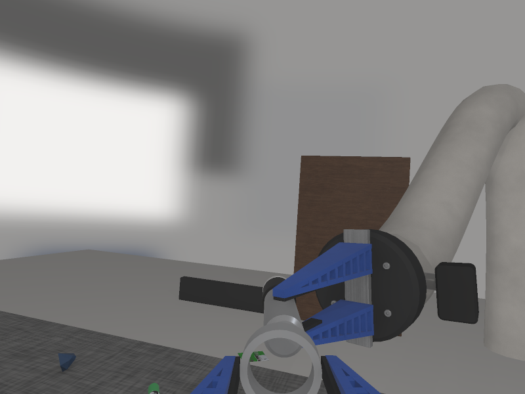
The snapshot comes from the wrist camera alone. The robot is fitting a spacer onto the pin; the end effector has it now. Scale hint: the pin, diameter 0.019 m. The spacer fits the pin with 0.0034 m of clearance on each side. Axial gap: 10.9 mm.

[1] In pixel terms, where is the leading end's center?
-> (280, 361)
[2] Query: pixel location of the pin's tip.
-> (284, 337)
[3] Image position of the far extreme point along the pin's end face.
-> (286, 354)
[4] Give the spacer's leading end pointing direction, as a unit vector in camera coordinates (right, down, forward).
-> [0.07, 0.05, 1.00]
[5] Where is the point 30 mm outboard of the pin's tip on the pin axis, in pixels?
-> (288, 368)
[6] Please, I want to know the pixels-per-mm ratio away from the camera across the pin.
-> 2.3
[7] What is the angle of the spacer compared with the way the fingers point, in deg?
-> 3
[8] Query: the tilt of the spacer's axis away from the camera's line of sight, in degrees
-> 23
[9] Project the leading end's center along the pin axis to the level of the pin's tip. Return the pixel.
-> (279, 350)
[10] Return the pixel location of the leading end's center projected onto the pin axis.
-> (285, 347)
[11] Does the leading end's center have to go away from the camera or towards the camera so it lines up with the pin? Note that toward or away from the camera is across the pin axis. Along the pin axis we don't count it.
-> Towards
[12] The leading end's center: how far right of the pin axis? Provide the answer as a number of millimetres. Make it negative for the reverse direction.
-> -2.7
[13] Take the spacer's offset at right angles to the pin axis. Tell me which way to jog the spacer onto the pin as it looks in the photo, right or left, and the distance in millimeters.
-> Right, 2.7 millimeters
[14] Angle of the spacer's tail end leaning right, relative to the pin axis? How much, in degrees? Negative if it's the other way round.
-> -3
